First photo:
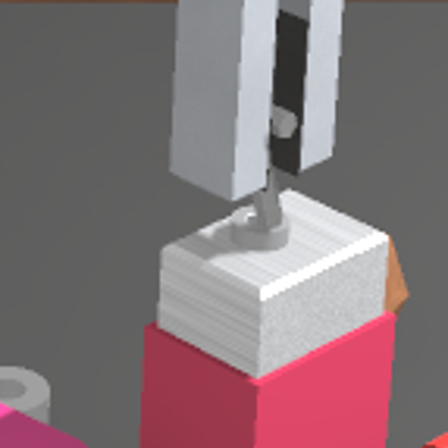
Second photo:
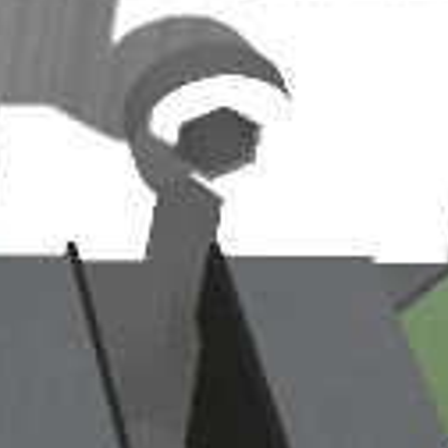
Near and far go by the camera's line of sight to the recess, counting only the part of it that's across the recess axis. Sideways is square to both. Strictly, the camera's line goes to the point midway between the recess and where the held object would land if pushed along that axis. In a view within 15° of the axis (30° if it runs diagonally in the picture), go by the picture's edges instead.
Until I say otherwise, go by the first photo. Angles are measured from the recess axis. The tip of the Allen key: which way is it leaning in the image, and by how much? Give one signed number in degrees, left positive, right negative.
-11°
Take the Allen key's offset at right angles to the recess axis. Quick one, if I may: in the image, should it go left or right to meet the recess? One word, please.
left
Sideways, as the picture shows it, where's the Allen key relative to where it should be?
Too far right
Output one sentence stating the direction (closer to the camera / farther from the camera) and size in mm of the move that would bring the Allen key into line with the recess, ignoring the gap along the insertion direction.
Move it 4.2 mm farther from the camera.
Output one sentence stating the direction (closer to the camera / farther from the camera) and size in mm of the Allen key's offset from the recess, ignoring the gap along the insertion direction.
The Allen key is 4.2 mm closer to the camera.
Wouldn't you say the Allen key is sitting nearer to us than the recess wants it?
Yes
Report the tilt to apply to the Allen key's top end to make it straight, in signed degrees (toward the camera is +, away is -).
-14°
